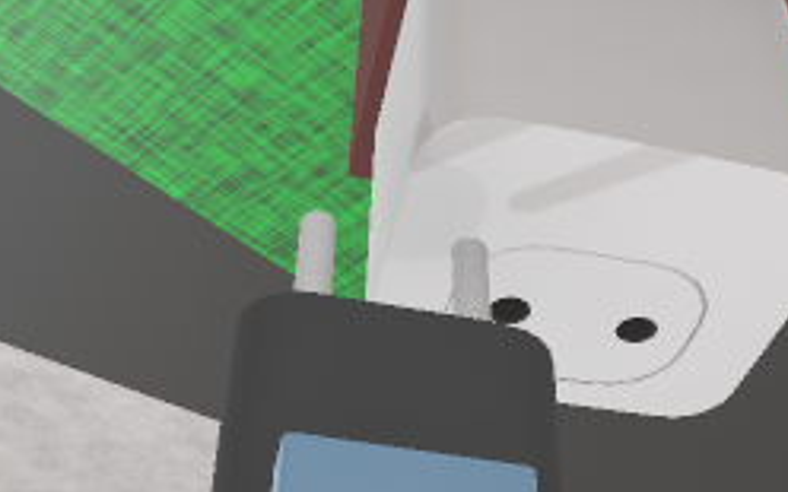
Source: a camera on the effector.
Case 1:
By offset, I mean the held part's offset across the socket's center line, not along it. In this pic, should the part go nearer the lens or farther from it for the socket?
Farther
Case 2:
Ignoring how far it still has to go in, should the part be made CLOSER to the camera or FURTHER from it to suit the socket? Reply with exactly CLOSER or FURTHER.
FURTHER
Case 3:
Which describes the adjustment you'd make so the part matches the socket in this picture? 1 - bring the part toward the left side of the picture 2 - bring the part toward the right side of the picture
2
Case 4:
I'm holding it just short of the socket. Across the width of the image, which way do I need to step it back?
To the right.
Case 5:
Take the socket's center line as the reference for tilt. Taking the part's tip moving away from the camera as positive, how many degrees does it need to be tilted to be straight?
-4°
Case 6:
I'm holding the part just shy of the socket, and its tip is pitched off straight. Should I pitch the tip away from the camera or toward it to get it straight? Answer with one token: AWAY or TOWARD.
TOWARD
